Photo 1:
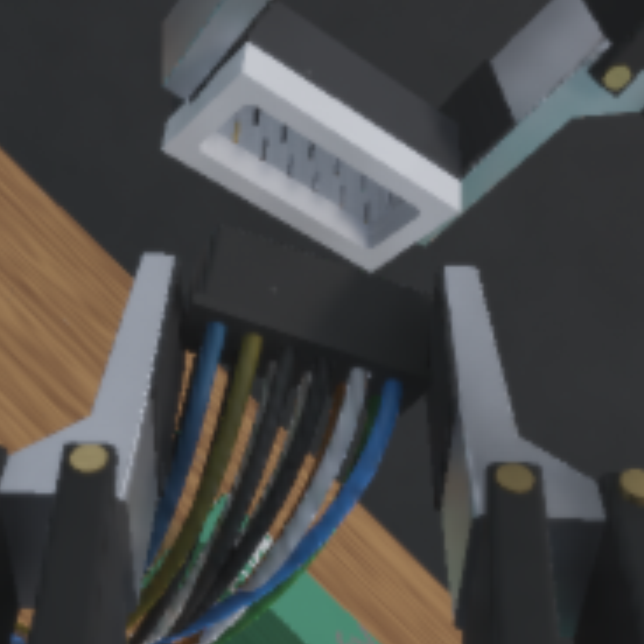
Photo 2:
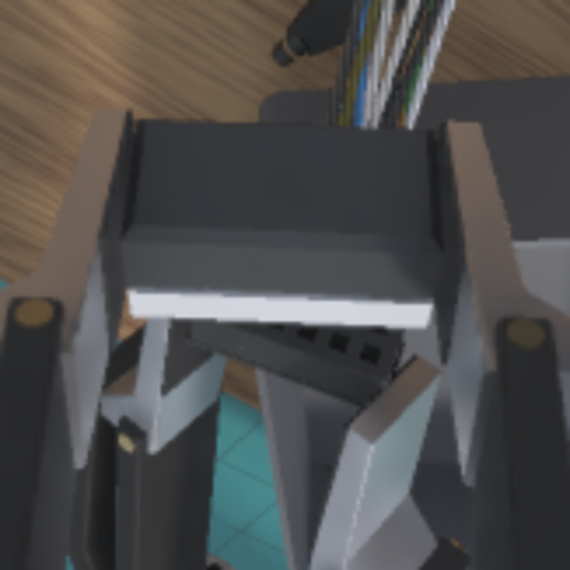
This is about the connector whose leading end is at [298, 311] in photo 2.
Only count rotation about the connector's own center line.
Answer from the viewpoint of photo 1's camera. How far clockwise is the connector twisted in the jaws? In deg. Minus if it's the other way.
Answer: 19
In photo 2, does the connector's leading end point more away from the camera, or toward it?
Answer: toward
